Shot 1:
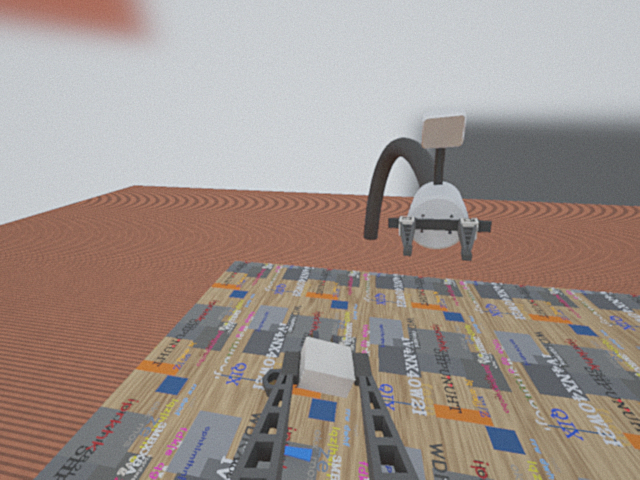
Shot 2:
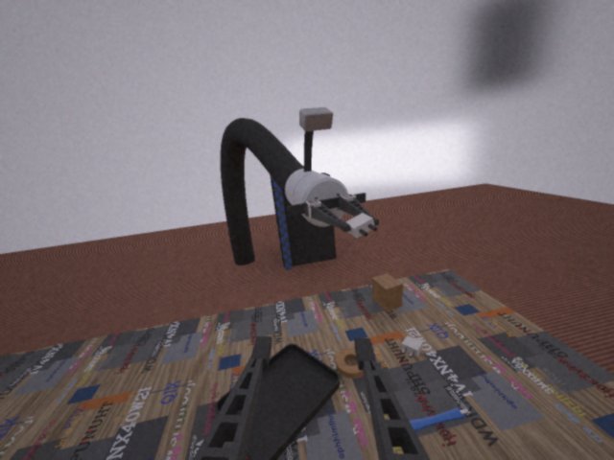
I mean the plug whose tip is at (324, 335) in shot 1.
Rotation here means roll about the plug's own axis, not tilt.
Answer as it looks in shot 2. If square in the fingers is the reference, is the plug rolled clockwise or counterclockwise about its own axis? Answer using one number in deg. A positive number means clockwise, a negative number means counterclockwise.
-17
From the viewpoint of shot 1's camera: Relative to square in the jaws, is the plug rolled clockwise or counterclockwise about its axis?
Clockwise
